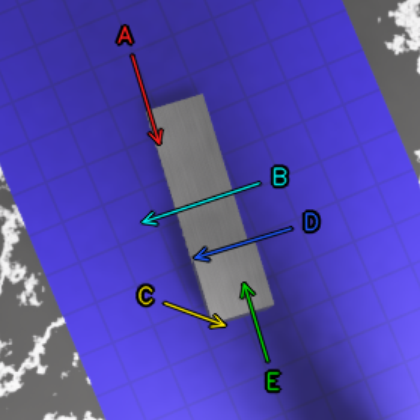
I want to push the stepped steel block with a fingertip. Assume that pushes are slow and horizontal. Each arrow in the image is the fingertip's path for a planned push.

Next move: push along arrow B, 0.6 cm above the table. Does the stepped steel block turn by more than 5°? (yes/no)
yes
